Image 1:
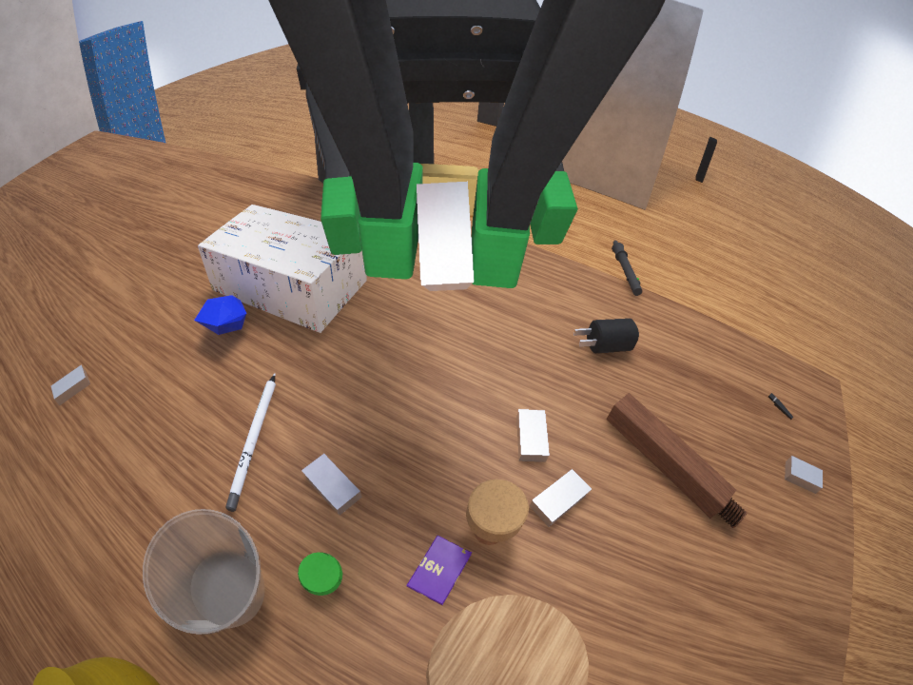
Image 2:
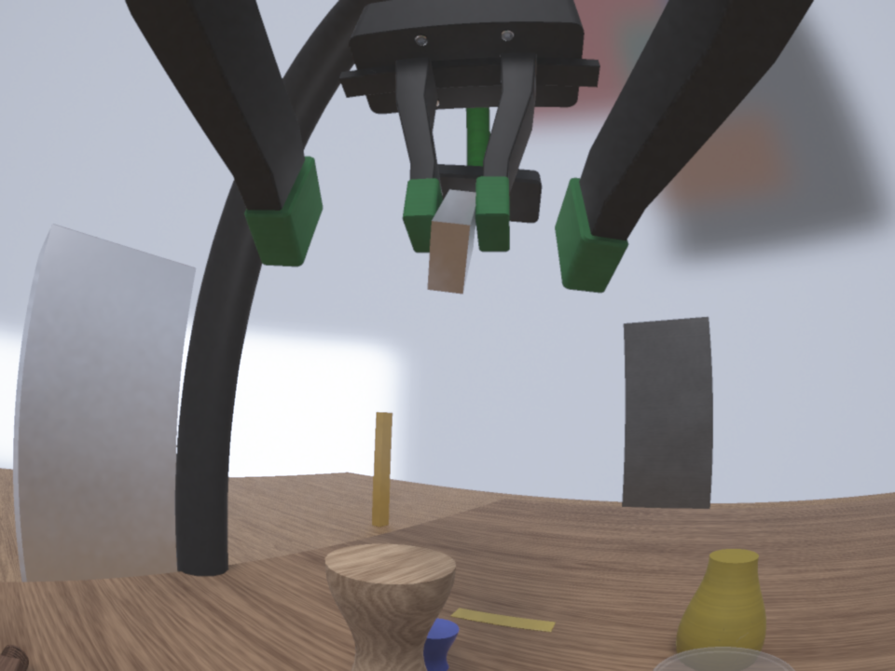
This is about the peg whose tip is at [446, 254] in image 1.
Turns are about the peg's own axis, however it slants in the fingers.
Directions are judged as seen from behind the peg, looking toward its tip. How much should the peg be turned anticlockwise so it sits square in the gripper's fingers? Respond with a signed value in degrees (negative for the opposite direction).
-8.0

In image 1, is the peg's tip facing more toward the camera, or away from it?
Away

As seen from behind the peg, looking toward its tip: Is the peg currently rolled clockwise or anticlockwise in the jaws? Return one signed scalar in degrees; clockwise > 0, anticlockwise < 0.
-8.0

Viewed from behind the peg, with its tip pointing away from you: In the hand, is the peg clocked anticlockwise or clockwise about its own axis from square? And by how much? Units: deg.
Anticlockwise, 8.0°

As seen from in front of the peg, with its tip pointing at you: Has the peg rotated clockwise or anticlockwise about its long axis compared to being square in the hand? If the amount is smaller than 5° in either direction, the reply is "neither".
Clockwise
